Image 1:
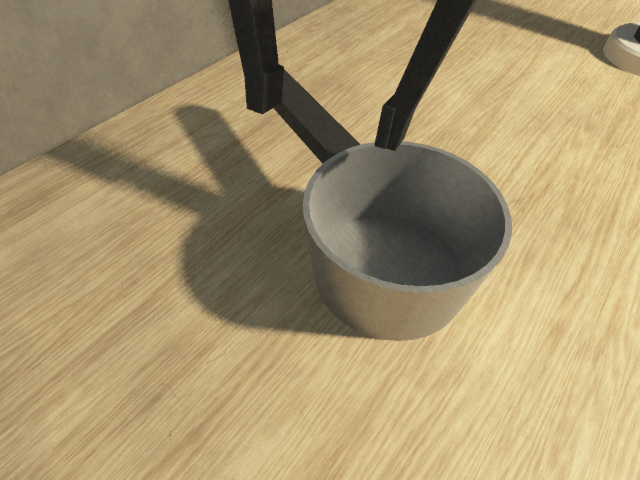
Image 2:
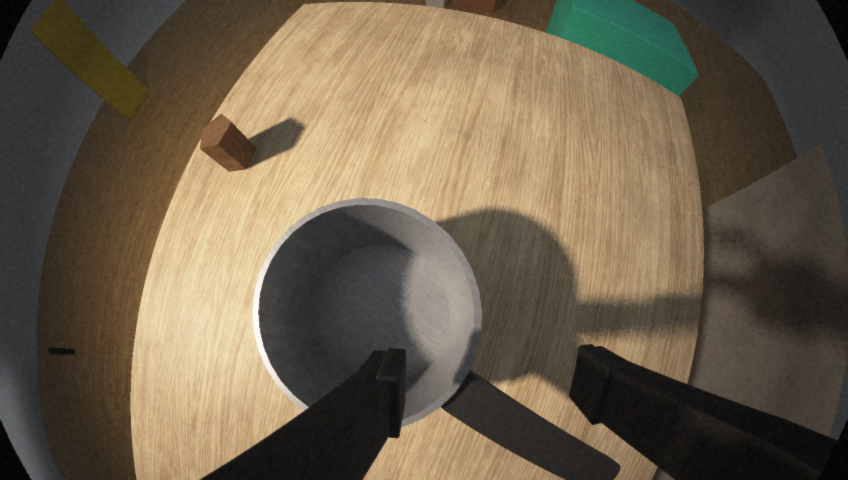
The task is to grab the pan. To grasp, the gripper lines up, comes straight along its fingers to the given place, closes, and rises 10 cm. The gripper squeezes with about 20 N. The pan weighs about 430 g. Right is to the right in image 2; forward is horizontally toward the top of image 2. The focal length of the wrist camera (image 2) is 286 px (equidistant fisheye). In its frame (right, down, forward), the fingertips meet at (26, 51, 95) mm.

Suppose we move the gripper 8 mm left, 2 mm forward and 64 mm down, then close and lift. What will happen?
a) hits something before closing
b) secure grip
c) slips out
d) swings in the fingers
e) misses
d

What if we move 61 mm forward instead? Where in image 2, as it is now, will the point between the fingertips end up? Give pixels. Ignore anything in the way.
(490, 219)

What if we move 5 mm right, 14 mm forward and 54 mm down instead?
(483, 330)

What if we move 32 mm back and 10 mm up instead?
(497, 463)

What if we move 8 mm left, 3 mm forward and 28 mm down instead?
(464, 359)
